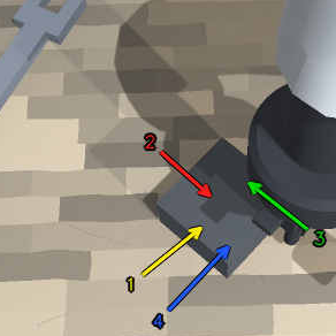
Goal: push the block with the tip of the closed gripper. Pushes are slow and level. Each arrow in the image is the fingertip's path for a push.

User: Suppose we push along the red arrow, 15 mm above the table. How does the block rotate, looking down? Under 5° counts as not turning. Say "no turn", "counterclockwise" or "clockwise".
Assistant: no turn
